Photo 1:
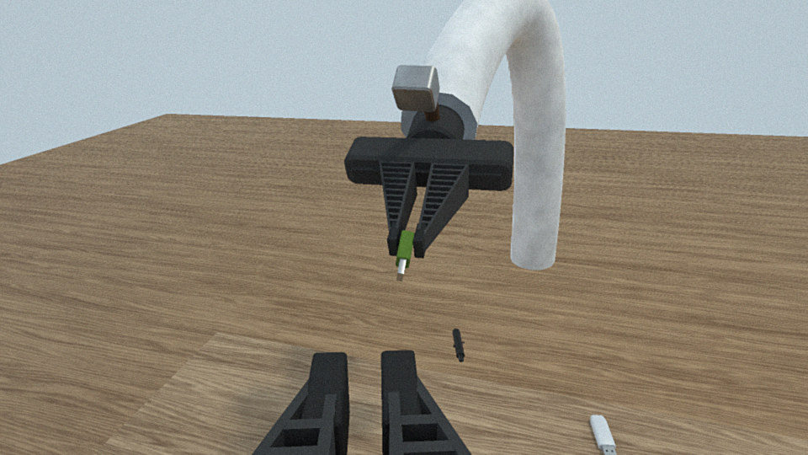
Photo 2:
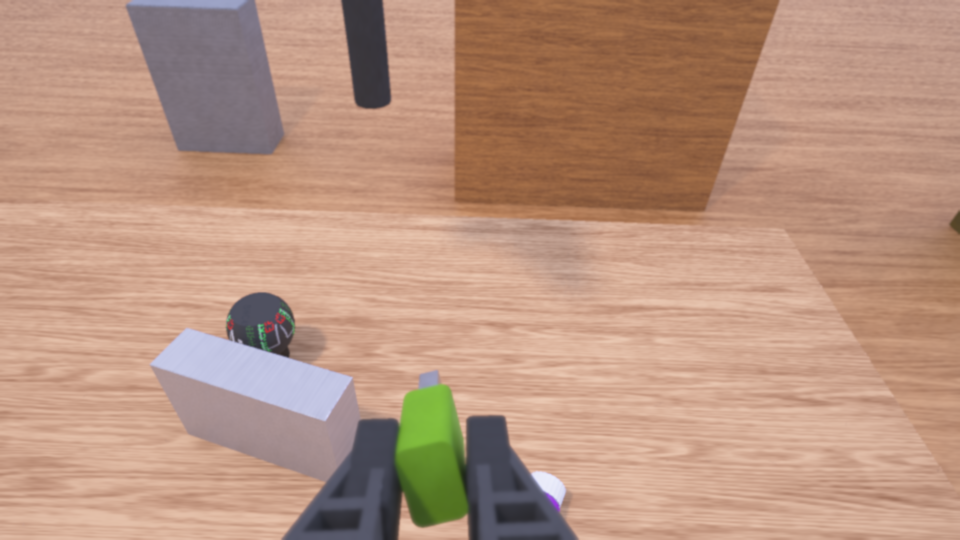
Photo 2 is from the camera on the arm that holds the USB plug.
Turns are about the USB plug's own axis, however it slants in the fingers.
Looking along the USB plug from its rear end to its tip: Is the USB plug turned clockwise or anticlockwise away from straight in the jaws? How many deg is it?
Anticlockwise, 13 deg
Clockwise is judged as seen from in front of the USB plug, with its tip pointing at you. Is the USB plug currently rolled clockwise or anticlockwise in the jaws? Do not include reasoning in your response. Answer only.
Clockwise
